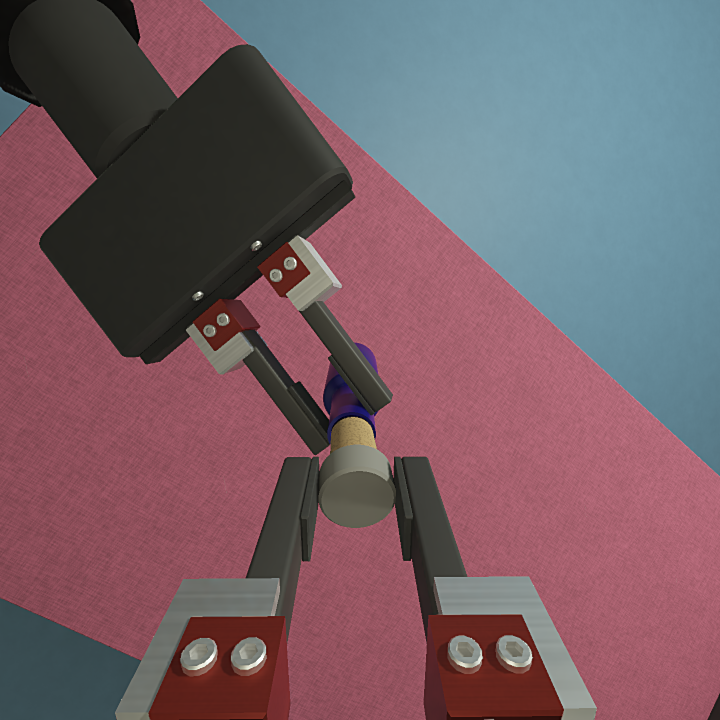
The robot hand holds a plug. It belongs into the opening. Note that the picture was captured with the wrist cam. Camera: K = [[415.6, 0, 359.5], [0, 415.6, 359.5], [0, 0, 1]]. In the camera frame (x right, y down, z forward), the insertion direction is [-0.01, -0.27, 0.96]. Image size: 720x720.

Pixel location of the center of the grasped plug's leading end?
[352, 435]

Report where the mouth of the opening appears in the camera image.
[351, 434]

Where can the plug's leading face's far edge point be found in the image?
[351, 452]

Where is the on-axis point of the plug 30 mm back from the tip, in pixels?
[356, 486]

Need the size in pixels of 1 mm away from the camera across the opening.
2.1

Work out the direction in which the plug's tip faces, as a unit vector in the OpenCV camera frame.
[-0.07, -0.40, 0.92]

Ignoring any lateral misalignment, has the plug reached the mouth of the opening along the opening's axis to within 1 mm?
No

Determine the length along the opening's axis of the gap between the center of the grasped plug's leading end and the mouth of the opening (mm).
13 mm

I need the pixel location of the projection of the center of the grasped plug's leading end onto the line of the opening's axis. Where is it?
[351, 449]

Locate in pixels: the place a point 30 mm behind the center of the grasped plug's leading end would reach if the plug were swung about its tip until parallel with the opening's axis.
[351, 476]

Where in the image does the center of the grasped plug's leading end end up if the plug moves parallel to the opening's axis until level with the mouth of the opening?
[352, 421]

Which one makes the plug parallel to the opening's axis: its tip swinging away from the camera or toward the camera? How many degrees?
Away, 7°

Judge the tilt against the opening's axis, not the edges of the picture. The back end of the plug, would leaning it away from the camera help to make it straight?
No

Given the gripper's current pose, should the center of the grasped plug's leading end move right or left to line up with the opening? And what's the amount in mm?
0 mm

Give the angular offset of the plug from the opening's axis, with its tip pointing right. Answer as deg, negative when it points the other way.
-4

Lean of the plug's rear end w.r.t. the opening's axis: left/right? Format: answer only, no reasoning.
Right

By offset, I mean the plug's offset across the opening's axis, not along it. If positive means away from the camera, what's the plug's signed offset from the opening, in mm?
-6 mm

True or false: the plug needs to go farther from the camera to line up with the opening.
True
